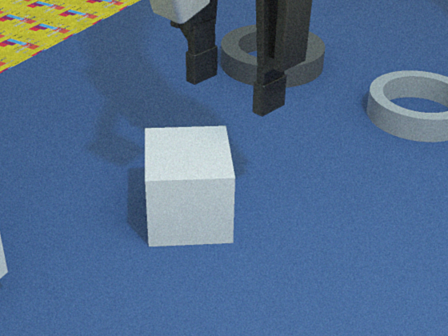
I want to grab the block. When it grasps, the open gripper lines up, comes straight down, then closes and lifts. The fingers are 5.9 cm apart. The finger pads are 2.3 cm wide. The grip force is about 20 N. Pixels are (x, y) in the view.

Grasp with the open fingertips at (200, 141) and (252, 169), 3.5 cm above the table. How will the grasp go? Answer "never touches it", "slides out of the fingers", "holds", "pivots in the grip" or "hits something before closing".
slides out of the fingers
